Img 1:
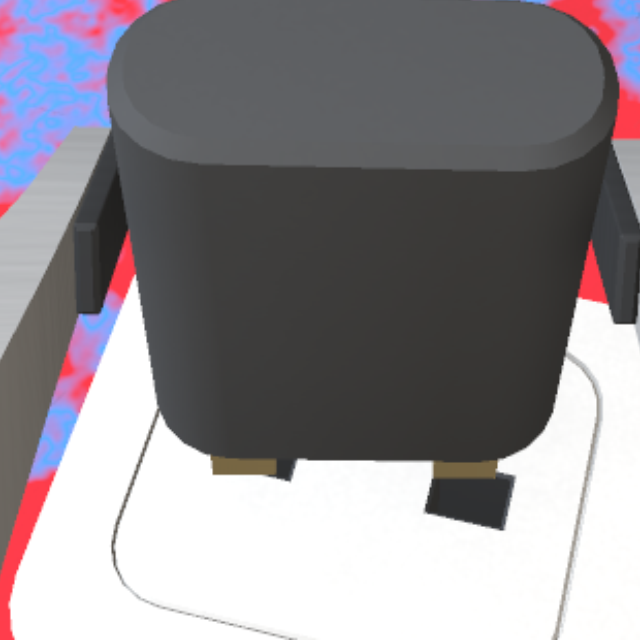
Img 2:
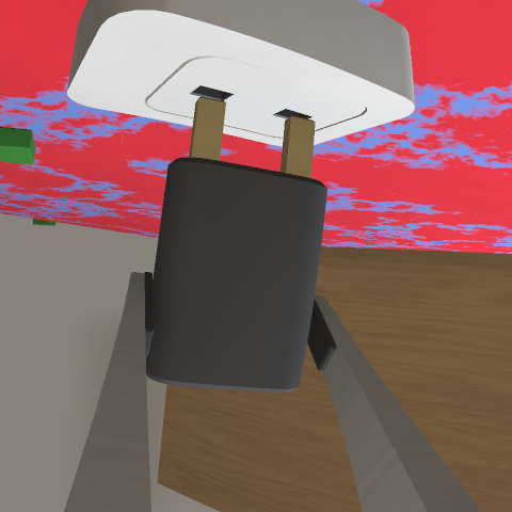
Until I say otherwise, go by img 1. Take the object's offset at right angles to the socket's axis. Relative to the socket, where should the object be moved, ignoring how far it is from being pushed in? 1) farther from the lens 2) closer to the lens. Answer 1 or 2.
2
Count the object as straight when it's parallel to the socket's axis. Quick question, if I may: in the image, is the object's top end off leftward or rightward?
It is off 3° rightward.
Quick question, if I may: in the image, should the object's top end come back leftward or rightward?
It should come back 3° leftward.
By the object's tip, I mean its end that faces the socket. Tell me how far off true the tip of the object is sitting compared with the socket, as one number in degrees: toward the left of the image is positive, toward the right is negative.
3°
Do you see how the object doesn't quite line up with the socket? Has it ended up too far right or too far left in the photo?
It's ended up too far left.
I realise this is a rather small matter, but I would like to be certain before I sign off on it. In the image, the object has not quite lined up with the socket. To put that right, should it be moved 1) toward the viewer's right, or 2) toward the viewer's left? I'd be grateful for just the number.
1
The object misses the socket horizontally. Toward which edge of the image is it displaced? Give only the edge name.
left
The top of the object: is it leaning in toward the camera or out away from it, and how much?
Out away from the camera, 2 degrees
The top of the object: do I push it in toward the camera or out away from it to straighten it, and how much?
In toward the camera, 2 degrees
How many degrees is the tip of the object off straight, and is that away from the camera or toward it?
2°, toward the camera
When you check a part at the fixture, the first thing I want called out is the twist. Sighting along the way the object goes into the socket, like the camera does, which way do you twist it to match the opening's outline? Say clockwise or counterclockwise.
clockwise
